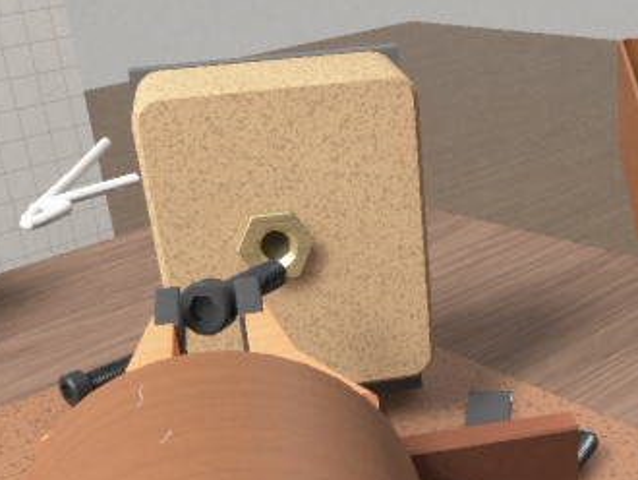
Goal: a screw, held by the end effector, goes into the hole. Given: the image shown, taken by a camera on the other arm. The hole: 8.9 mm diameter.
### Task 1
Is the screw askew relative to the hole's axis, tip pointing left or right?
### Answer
right
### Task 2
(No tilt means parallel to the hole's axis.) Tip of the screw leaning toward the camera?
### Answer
No
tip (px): x=273, y=273
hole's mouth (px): x=275, y=247
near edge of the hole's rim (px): x=272, y=232
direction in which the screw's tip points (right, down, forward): [0.16, -0.32, 0.93]
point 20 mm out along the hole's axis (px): x=281, y=270
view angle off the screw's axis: 20.8 degrees
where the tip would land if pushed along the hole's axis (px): x=268, y=248
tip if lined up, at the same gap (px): x=282, y=272
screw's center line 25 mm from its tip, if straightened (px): x=281, y=307
